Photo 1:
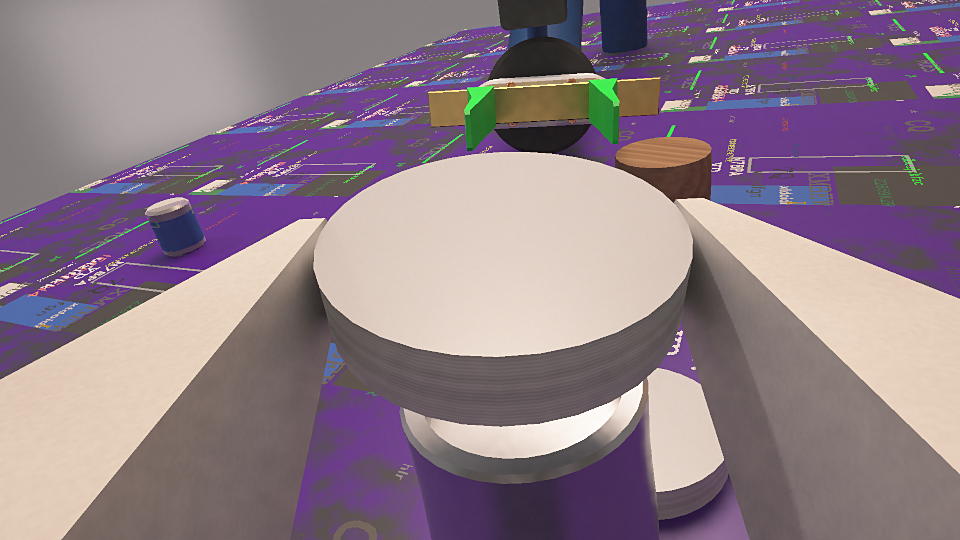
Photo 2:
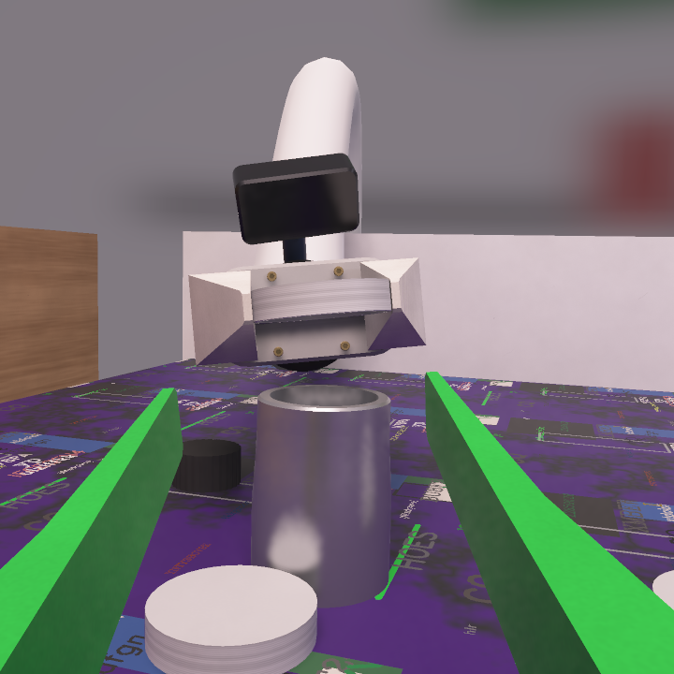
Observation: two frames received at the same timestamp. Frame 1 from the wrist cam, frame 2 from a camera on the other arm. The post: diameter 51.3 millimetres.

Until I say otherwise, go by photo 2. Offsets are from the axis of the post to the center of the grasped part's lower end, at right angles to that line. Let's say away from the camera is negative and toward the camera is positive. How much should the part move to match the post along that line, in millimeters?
+12.8 mm
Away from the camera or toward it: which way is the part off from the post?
away
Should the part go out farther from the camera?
No
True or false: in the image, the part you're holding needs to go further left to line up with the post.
False
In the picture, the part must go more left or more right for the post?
More right
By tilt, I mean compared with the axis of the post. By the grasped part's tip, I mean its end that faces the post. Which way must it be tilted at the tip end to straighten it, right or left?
left
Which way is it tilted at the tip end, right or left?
right
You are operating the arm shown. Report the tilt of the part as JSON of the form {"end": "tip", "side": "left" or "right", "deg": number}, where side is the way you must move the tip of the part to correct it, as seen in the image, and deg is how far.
{"end": "tip", "side": "left", "deg": 6.4}
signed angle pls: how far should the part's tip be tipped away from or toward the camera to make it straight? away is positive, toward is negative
+5.9°
